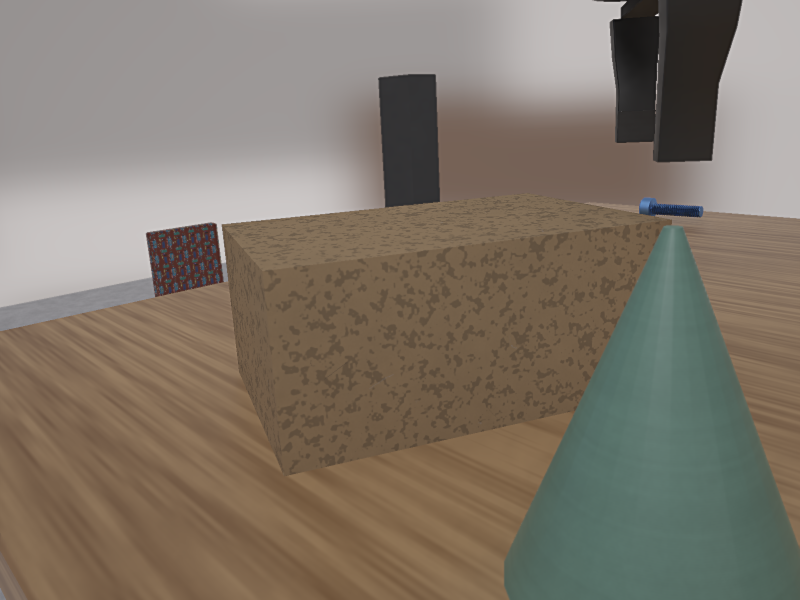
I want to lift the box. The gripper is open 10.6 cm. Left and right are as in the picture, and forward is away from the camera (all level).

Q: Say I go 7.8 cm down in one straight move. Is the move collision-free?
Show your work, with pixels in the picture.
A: Path of the gripper's tip: [653, 149] to [645, 319]
Height above the table: 10.4 cm to 2.6 cm
Nothing is in the way.
Answer: Yes.
